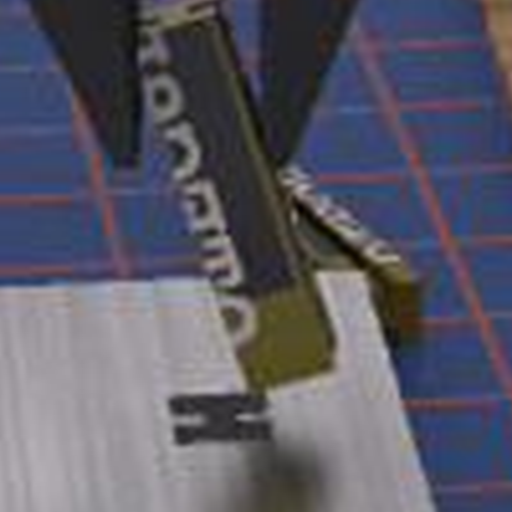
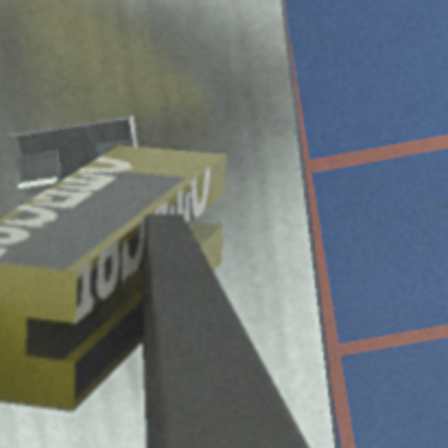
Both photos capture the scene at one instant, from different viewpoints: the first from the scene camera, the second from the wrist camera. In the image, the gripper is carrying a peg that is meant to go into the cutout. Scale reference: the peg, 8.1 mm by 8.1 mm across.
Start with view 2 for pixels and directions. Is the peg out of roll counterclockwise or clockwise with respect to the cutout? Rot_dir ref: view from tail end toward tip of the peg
Clockwise
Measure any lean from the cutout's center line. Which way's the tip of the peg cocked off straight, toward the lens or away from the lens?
Away
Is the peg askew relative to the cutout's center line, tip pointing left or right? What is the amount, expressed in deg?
Right, 17.6 degrees
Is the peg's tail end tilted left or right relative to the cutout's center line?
Left
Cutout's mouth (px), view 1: (221, 417)
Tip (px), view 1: (294, 368)
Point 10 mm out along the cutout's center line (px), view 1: (222, 322)
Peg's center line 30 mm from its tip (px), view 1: (192, 69)
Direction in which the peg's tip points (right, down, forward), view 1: [0.34, 0.89, 0.30]
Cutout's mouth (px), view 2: (79, 184)
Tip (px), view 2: (170, 204)
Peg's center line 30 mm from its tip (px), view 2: (37, 309)
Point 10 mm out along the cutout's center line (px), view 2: (81, 231)
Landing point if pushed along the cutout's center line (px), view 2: (166, 180)
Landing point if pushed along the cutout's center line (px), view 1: (293, 417)
